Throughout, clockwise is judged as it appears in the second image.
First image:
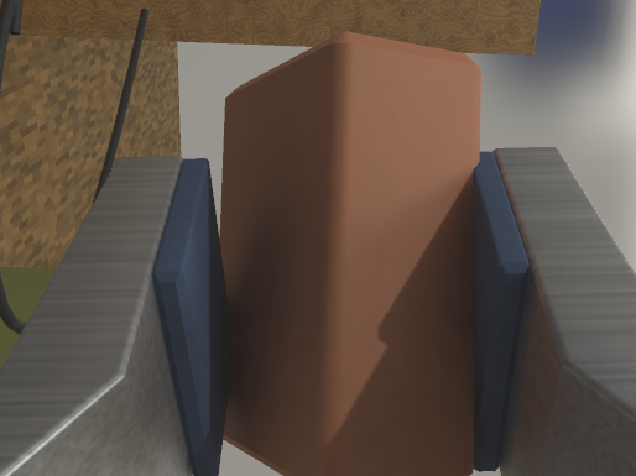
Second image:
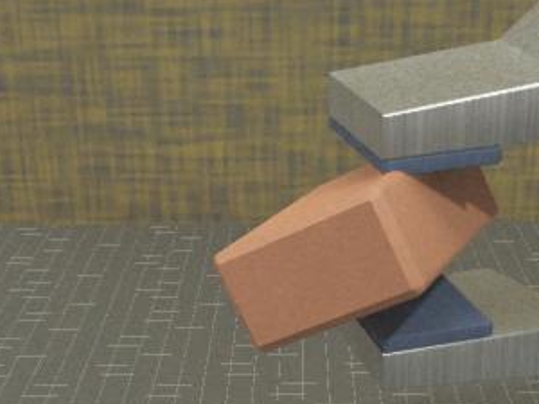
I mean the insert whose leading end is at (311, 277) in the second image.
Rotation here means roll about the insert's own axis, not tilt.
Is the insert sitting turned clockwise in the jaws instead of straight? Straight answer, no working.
No
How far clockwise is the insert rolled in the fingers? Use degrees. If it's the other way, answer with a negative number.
-28
